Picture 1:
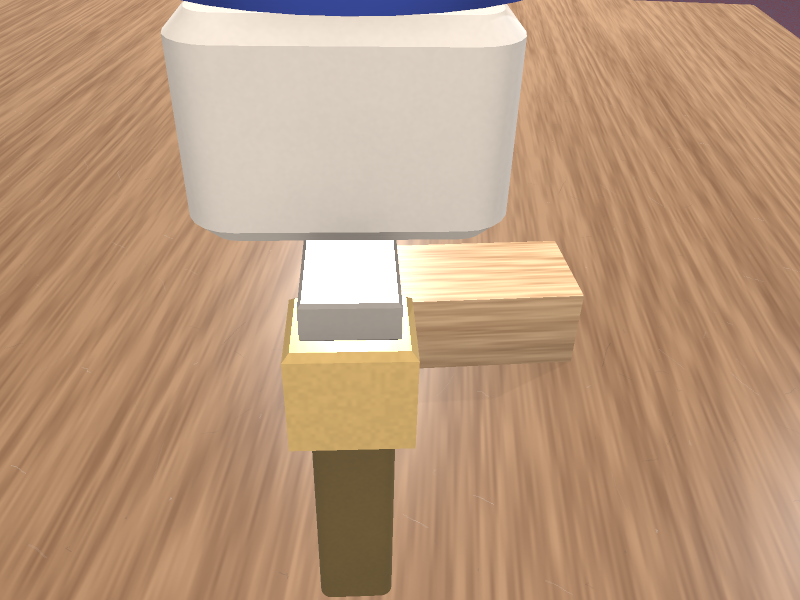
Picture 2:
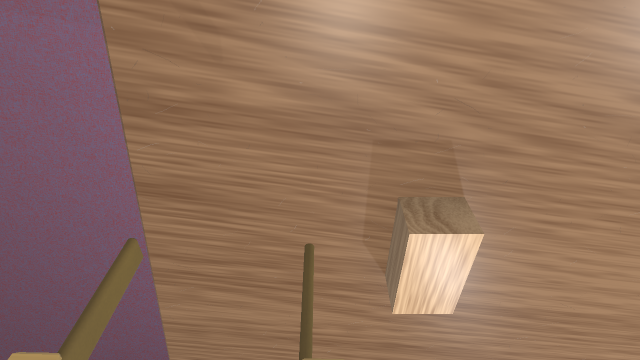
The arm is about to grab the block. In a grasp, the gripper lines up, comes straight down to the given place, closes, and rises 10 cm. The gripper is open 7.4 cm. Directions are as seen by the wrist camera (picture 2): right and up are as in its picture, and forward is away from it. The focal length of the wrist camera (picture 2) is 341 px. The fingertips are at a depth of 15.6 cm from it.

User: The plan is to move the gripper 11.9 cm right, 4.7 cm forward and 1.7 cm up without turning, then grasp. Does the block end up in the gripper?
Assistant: Yes

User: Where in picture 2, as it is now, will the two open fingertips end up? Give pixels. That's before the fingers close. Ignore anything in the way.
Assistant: [383, 203] and [506, 207]

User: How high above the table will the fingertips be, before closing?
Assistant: 0.8 cm
